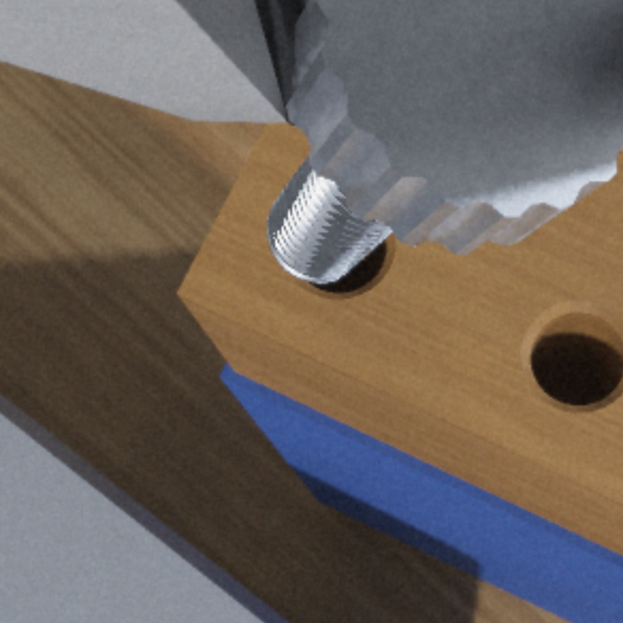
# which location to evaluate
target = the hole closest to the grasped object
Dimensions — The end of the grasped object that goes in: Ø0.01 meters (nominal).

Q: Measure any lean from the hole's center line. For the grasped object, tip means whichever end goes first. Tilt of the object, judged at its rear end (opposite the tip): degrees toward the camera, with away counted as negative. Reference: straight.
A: 10°

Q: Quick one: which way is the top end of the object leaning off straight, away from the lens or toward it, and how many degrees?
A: Toward the lens, 10°

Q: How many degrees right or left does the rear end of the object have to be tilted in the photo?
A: 20° left.

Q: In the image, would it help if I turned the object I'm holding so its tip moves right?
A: Yes

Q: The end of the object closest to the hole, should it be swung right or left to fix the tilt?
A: It should be swung right.

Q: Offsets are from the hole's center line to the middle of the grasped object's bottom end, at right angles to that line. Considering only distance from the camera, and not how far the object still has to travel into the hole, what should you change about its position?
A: Move it farther from the camera
